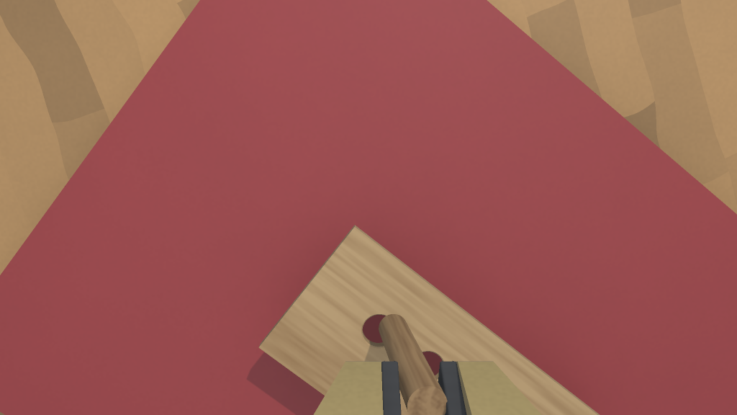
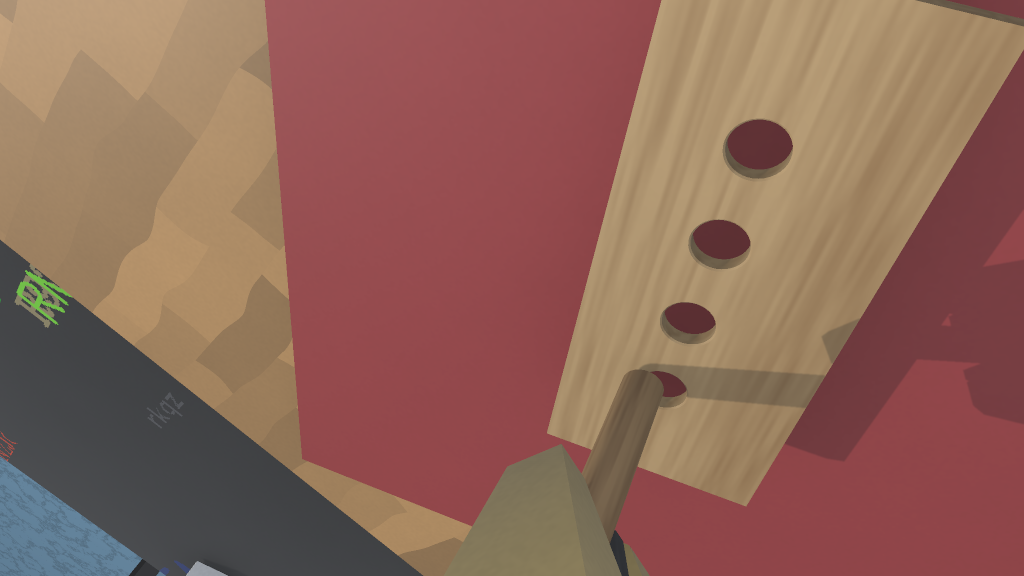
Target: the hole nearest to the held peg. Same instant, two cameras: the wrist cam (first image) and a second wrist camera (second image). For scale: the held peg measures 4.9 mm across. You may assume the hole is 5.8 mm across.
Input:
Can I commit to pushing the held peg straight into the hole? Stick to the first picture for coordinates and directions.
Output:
Not yet. Tilt the held peg's rear end 5° left, pivoting on its tip. Shift the held peg 2.5 mm left and 0.8 mm away from the camera. Then slide it straight in.
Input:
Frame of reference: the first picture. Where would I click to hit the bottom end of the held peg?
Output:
[392, 327]
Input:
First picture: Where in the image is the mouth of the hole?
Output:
[379, 331]
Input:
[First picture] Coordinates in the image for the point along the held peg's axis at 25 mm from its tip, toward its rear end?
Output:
[422, 395]
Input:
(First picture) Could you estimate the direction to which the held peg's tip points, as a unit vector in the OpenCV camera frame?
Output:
[-0.10, -0.12, 0.99]
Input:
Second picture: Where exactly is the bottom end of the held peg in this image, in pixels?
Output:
[642, 386]
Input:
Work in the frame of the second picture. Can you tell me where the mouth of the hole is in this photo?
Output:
[661, 390]
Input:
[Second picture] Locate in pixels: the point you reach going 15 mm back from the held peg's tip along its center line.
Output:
[606, 479]
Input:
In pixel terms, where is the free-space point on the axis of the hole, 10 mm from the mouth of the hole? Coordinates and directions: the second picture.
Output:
[645, 454]
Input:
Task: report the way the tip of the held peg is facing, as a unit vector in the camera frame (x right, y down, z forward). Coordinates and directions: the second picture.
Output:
[0.38, -0.52, 0.76]
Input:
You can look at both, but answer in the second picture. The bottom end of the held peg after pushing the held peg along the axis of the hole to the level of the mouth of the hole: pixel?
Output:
[645, 377]
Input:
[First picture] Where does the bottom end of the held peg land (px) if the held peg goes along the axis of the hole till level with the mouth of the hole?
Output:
[392, 324]
